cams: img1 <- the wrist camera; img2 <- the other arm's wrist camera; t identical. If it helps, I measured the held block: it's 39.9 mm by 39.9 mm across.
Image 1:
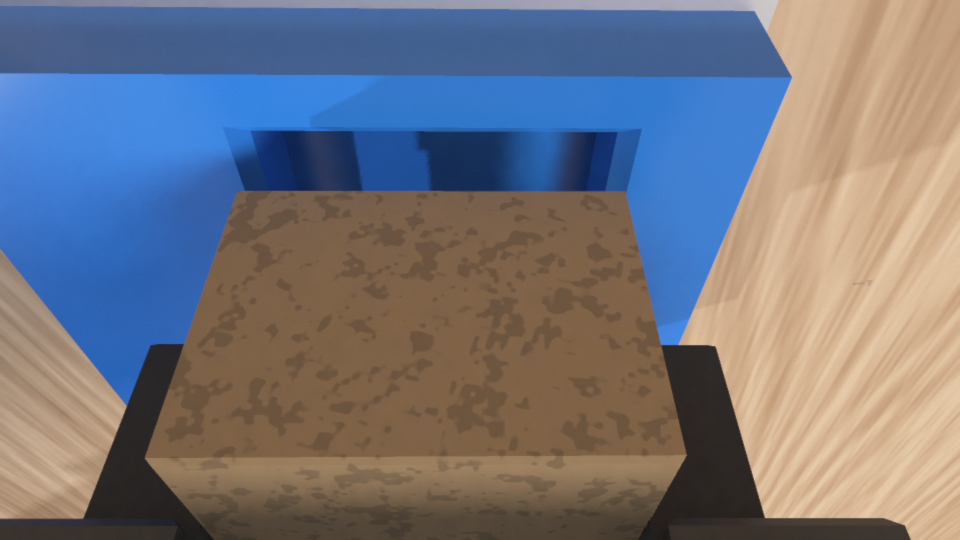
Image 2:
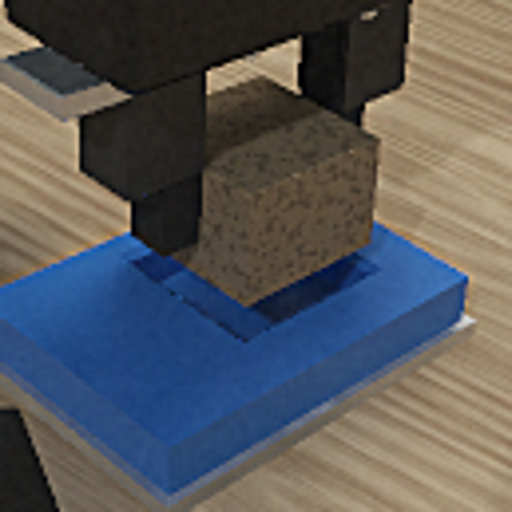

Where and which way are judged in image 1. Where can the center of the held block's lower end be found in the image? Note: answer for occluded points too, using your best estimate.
[439, 306]
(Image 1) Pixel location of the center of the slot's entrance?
[440, 265]
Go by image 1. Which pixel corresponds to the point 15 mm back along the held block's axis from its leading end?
[435, 413]
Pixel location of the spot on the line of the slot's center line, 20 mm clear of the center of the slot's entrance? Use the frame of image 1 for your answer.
[434, 398]
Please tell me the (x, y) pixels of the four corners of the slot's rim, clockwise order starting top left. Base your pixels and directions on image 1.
[246, 141], [620, 143], [575, 351], [314, 351]
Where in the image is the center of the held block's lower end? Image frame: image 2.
[252, 238]
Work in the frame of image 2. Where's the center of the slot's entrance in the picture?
[251, 262]
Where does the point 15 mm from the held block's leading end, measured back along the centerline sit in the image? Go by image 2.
[254, 185]
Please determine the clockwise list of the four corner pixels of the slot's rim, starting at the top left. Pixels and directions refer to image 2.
[129, 255], [257, 198], [371, 268], [244, 335]
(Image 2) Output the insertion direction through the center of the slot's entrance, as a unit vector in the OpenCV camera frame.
[-0.11, 0.82, 0.56]
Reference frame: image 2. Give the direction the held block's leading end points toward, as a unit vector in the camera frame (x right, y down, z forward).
[-0.11, 0.83, 0.55]
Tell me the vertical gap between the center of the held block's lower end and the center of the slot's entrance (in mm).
6.9 mm
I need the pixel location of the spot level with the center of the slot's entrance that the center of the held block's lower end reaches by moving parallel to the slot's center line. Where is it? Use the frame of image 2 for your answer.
[251, 262]
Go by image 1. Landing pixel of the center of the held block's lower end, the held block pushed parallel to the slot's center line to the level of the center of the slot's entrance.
[440, 265]
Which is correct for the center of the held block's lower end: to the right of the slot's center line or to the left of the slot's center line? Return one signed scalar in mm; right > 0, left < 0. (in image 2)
0.0
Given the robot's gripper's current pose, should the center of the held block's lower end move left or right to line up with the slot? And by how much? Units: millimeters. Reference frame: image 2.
0.0 mm
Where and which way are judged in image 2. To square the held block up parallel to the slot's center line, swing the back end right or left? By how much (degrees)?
0 degrees
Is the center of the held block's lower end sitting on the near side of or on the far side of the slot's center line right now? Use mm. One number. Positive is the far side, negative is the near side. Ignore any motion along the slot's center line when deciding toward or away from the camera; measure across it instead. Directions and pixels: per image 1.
0.0
